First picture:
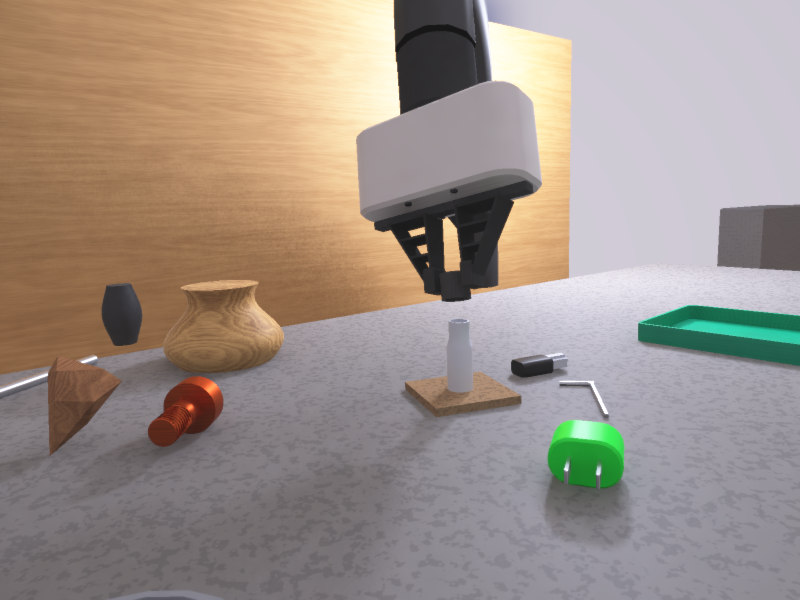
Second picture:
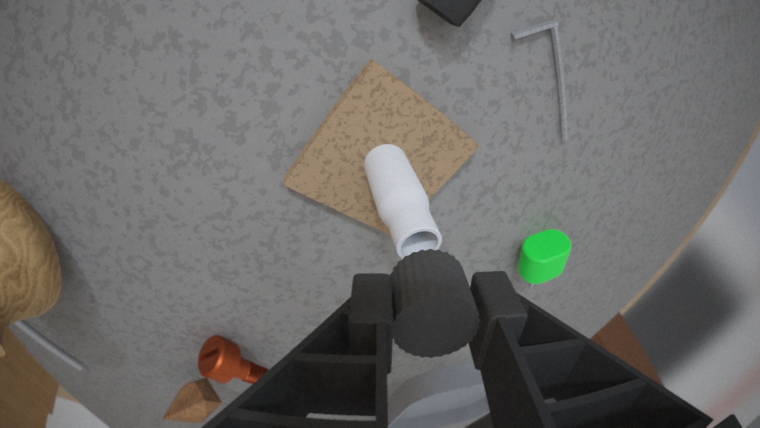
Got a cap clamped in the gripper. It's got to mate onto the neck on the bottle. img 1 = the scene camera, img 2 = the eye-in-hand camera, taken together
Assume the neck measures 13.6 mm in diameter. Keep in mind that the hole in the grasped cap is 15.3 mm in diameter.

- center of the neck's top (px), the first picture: [459, 320]
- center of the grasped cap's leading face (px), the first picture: [456, 299]
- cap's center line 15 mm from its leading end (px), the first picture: [454, 276]
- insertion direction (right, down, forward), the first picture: [0.04, 0.99, 0.16]
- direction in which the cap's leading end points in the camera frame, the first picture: [0.06, 0.98, -0.16]
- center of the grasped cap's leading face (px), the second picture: [427, 281]
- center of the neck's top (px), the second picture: [419, 245]
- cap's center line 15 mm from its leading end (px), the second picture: [435, 322]
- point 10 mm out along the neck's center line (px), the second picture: [430, 272]
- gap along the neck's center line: 13.6 mm
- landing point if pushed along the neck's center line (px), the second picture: [412, 243]
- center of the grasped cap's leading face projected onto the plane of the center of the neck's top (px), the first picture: [456, 320]
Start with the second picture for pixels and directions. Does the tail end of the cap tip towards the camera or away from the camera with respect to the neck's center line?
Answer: towards
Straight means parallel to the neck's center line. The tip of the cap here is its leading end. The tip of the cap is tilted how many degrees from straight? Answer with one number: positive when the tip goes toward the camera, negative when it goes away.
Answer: -18°
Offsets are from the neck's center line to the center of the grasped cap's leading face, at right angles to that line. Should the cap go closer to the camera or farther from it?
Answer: Farther
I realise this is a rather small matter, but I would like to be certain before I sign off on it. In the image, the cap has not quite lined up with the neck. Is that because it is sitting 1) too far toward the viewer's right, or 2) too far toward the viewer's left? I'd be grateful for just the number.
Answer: 2
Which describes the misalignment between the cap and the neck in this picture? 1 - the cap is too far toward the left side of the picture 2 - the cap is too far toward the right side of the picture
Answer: 1
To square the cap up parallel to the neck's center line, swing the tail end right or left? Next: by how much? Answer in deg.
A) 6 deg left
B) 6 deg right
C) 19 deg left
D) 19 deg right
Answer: B
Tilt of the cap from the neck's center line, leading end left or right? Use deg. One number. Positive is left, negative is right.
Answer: -6
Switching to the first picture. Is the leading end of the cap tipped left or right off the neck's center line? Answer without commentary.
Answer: right
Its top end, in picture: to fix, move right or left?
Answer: right
